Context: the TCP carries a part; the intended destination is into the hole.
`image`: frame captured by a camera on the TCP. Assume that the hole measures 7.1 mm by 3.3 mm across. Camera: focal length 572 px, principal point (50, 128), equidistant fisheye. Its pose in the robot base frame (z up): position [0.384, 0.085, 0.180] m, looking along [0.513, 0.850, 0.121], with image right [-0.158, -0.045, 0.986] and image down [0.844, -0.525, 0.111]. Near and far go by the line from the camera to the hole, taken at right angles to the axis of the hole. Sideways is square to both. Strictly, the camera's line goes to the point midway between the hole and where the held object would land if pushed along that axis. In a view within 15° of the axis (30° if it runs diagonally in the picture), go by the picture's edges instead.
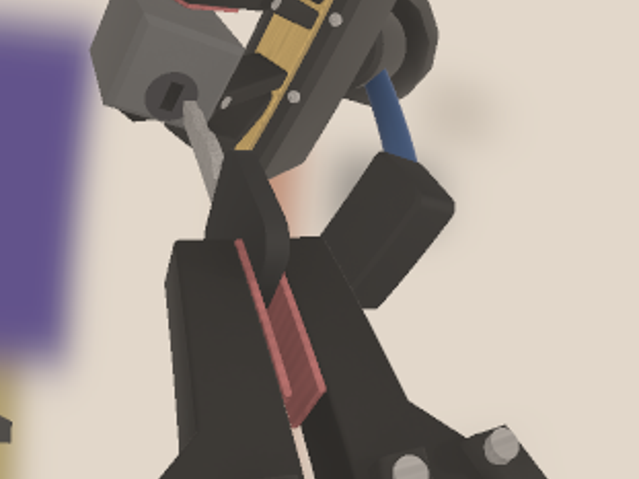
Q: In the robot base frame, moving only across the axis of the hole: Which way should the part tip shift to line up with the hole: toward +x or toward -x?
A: +x

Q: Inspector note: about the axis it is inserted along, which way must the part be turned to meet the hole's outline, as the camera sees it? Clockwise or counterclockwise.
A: clockwise

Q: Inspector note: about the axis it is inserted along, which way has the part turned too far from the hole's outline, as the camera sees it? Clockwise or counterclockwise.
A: counterclockwise

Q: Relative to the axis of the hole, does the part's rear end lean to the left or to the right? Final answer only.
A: Left

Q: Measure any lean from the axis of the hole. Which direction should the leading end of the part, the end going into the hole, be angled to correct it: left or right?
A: left

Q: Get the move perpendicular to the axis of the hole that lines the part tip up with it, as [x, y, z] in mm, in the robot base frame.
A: [1.1, 0.0, -2.7]

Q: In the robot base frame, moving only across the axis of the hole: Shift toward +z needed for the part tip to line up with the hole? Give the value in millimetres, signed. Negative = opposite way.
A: -2.7

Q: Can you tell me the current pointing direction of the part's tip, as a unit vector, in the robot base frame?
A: [-0.04, 1.00, 0.04]

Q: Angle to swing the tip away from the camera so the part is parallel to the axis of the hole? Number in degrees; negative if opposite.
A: 0

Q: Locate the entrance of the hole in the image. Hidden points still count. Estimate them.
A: (171, 96)

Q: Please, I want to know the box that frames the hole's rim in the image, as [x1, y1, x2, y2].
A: [158, 81, 184, 111]

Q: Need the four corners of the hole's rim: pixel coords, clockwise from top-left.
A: (171, 81), (184, 85), (171, 111), (158, 108)

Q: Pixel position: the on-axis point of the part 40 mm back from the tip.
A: (236, 231)

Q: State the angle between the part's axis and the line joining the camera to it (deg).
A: 34°

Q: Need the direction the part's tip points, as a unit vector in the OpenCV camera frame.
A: [0.00, -0.55, 0.83]

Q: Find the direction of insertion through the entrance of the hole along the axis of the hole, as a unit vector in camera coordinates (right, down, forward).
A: [-0.04, -0.52, 0.85]

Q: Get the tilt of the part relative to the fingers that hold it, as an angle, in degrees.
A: 0°

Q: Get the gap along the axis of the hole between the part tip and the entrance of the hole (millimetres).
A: 4.8 mm

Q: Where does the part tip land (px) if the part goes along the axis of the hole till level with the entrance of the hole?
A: (183, 94)

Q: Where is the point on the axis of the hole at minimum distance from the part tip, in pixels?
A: (176, 107)
